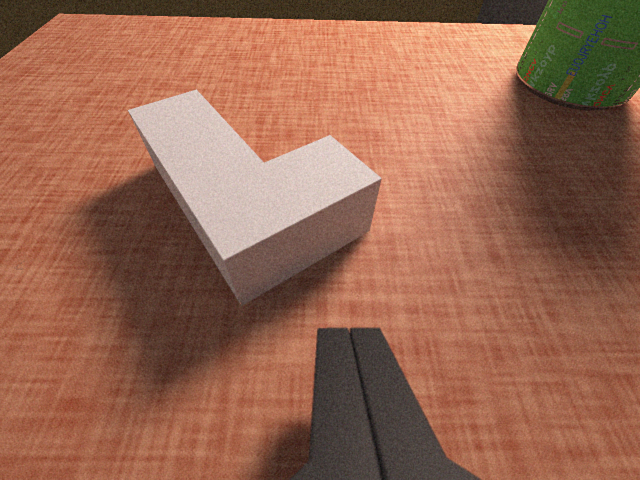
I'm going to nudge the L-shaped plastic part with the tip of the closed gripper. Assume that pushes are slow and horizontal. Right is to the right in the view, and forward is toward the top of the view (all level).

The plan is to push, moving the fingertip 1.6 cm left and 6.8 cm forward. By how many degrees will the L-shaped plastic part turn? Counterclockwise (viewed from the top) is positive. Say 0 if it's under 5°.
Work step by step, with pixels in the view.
The push goes from (348, 351) to (299, 178).
In the view, it goes mostly up.
The center of mass is at (241, 188).
The push's line passes right of the center of mass.
Pushing up, right of the center of mass, turns it counterclockwise.
Answer: 23

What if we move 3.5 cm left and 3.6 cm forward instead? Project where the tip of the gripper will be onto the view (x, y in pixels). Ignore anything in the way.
(239, 242)

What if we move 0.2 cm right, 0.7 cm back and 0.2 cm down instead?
(357, 382)

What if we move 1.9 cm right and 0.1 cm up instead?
(419, 351)

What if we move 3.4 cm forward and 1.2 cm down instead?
(340, 269)

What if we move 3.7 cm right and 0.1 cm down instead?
(481, 354)

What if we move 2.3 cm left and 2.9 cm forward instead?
(273, 260)

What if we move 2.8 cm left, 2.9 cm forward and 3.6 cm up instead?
(236, 176)
